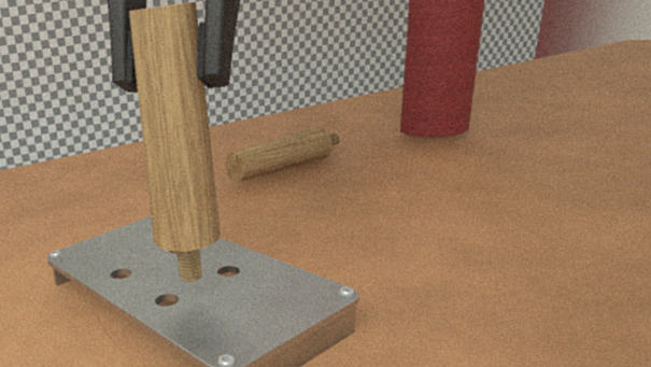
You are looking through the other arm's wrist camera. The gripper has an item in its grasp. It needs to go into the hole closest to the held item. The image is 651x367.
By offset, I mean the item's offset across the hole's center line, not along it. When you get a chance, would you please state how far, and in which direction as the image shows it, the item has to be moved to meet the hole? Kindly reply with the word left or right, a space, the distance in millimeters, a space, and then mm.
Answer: left 11.4 mm

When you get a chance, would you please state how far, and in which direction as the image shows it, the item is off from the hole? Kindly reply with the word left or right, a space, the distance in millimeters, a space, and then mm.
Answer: right 11.4 mm

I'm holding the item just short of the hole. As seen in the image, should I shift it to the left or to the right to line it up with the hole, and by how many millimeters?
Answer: To the left, 11.4 mm

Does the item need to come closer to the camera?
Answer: No.

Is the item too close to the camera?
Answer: Yes.
